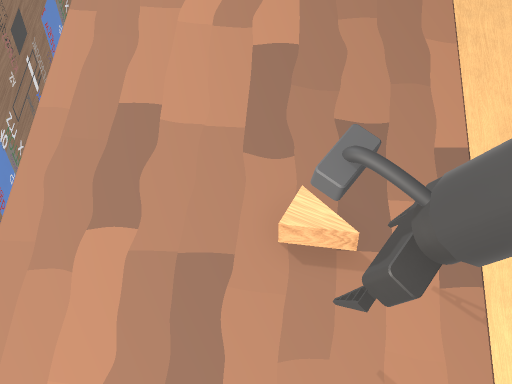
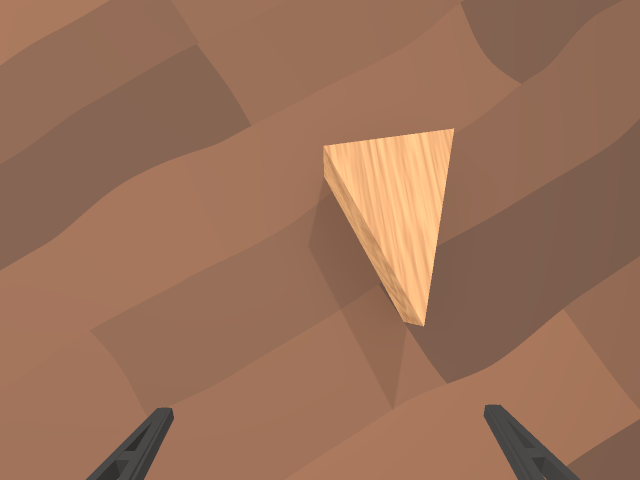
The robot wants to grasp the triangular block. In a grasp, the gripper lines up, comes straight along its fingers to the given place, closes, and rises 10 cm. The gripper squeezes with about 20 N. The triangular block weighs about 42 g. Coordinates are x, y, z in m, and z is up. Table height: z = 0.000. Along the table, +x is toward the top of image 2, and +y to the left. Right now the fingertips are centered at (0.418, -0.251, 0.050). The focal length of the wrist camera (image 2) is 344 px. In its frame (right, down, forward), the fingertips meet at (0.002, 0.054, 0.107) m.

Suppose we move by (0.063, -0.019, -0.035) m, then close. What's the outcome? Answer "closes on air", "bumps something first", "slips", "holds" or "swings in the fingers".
holds
